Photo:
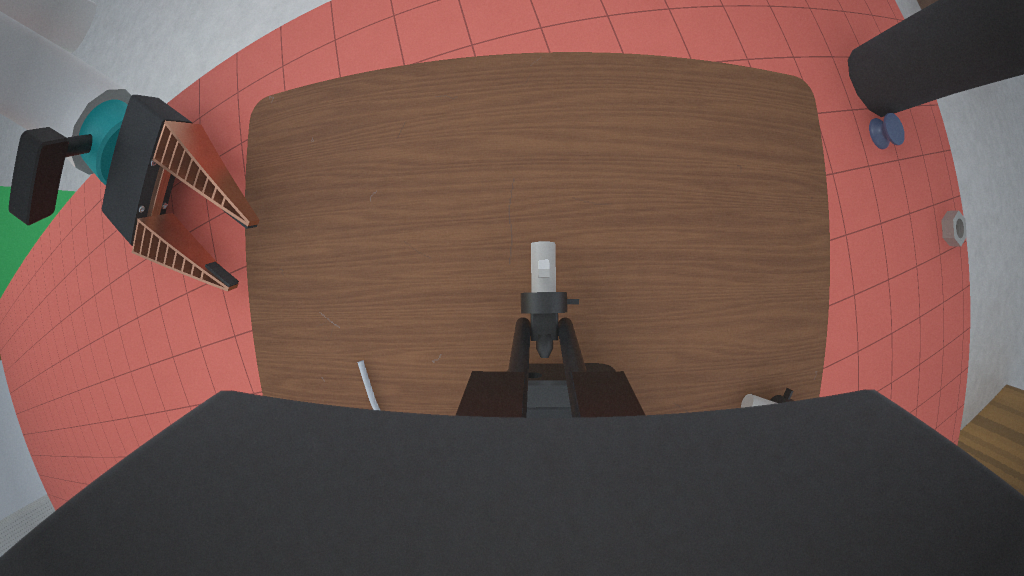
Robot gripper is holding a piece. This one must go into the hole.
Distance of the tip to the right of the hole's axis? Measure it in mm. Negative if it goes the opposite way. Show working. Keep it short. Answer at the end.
Tip at x=544, y=357, hole at x=532, y=375
Gap along the axis ≈ 9.3 mm
Pushed straight in, it lands at x=544, y=376
Its miss has a component of 12.1 px to the right
Scale that way ≈ 2.09 px/mm
Offset = 12.1 / 2.09 = 5.8 mm
Answer: 5.8
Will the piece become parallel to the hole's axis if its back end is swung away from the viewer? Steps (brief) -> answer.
If it were straight, the piece would be seen about 75° from end-on
It's seen about 82° from end-on
Its back end leans 82 - 75 = 7° away from the viewer, so its tip points toward the viewer
Answer: no
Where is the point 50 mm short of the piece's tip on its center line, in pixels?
x=543, y=251
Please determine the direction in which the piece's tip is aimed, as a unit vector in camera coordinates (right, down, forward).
[0.01, 1.00, -0.04]
